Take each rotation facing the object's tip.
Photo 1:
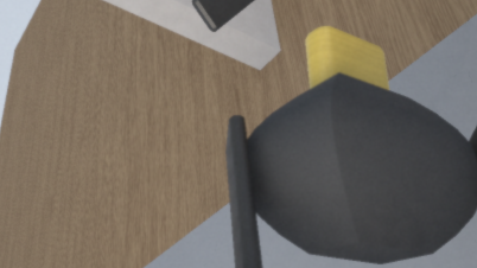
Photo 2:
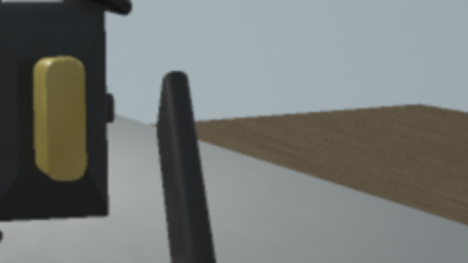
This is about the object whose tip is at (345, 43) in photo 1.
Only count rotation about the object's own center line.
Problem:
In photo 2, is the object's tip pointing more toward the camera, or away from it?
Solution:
toward

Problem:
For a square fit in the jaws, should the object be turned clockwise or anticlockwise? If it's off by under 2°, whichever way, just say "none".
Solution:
clockwise

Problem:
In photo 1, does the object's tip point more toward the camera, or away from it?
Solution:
away
